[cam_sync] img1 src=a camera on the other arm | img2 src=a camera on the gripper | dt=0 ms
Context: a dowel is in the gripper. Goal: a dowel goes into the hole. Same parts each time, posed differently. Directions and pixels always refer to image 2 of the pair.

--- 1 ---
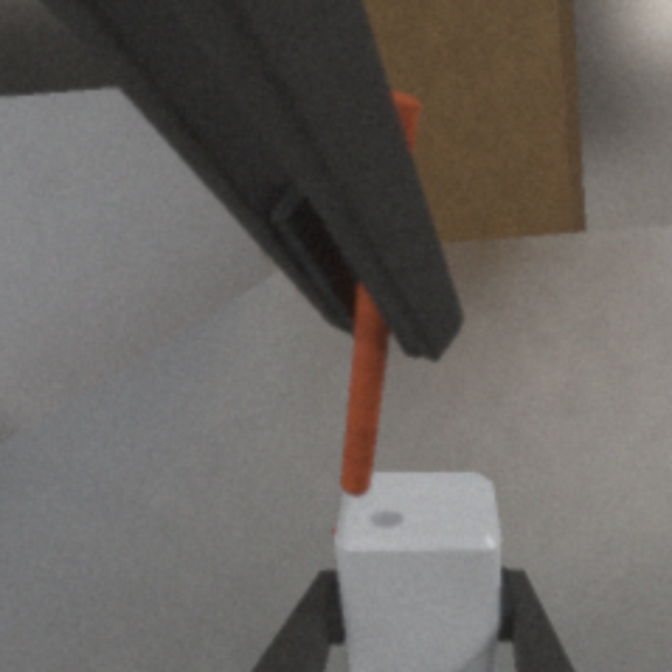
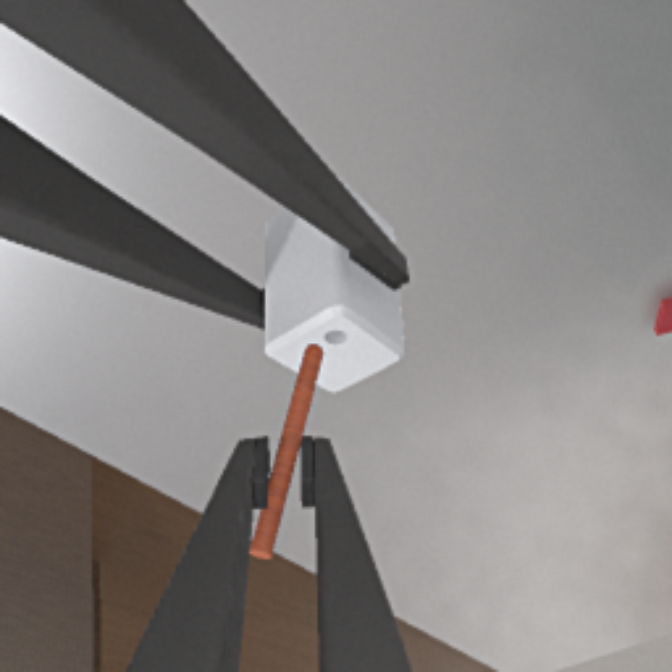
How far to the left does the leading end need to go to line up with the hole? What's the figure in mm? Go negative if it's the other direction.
-4
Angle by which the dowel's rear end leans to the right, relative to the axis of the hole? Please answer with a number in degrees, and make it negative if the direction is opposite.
-14
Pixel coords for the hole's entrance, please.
(335, 337)
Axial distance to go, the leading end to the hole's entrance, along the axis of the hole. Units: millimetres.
9 mm

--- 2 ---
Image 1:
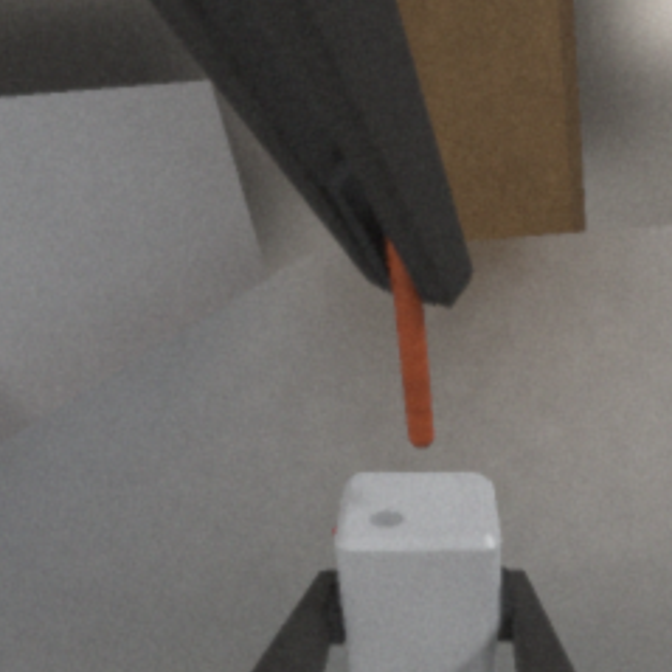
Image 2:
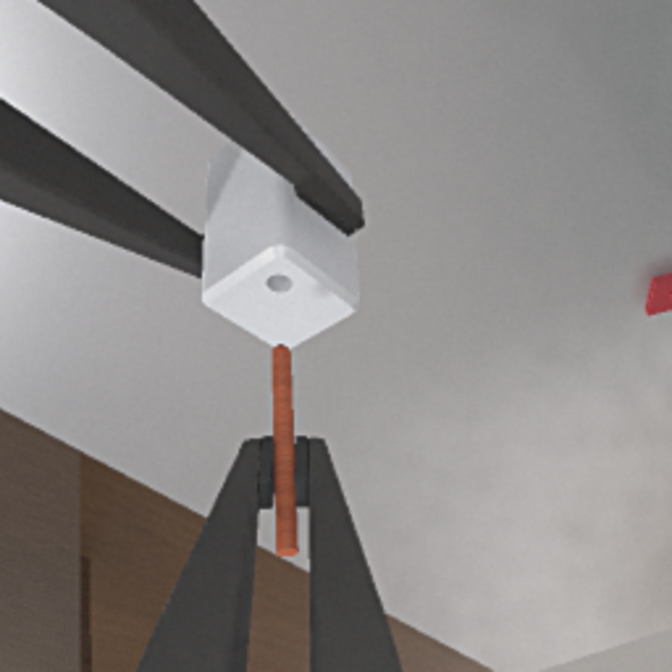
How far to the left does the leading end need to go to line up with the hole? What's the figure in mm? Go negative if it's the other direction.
0
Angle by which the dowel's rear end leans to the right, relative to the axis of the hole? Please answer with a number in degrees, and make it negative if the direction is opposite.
1
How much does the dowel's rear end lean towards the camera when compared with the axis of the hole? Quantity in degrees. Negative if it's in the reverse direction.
3
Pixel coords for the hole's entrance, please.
(279, 283)
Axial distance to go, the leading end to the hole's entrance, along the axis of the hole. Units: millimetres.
9 mm

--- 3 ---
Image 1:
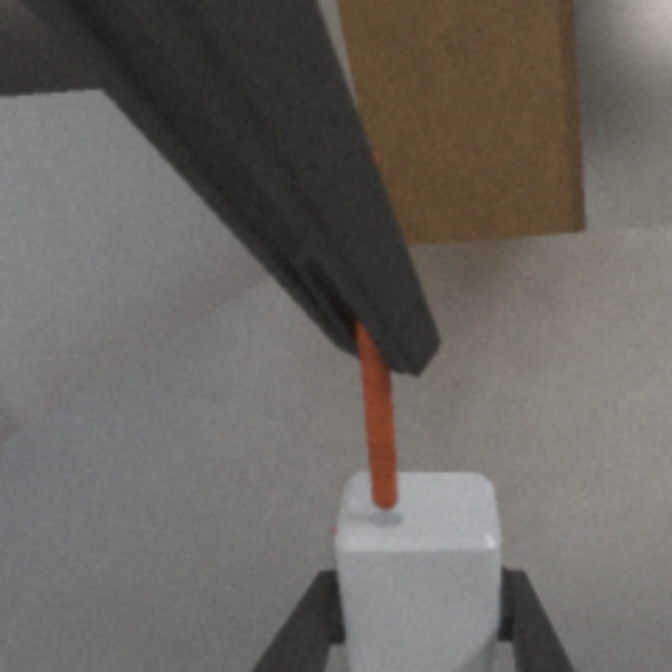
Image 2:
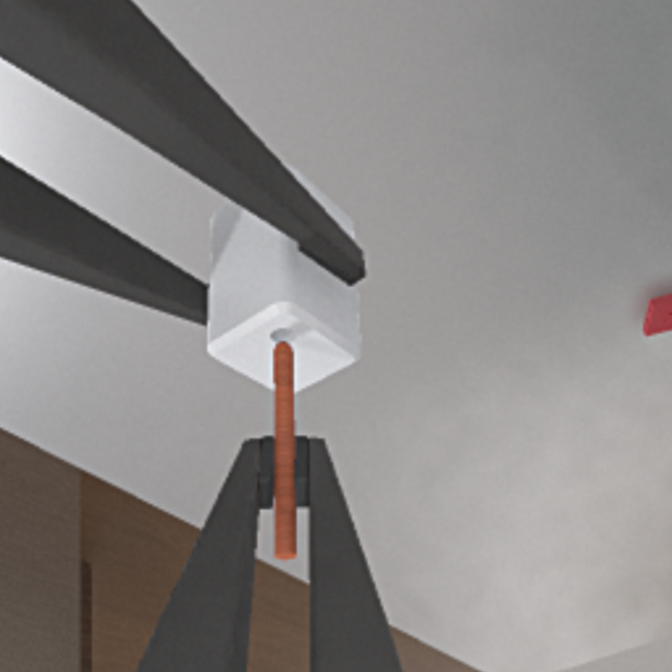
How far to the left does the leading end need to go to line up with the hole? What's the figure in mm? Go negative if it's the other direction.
0
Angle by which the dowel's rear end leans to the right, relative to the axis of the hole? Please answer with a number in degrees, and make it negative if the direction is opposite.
0
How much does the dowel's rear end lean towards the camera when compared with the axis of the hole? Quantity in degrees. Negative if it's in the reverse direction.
0
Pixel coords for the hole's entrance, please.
(283, 336)
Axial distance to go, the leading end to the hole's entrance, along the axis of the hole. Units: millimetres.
2 mm
